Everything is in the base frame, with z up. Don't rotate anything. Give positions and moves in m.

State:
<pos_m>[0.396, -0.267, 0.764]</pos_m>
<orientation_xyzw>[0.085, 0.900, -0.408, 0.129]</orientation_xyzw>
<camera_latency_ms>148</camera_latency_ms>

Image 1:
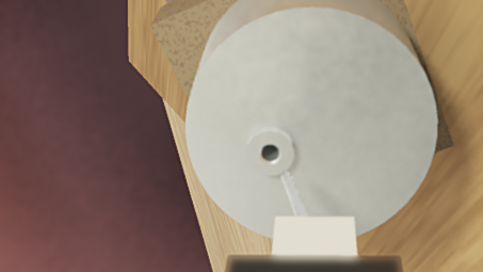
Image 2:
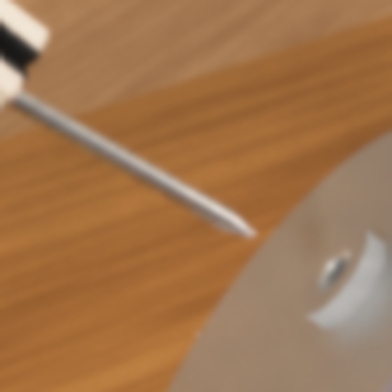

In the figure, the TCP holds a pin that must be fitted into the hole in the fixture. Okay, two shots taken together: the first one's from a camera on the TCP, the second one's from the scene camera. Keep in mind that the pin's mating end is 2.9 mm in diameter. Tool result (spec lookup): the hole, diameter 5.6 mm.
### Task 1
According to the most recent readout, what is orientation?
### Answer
[0.085, 0.900, -0.408, 0.129]

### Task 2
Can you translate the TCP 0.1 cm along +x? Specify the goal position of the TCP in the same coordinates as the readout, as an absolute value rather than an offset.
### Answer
[0.397, -0.267, 0.764]
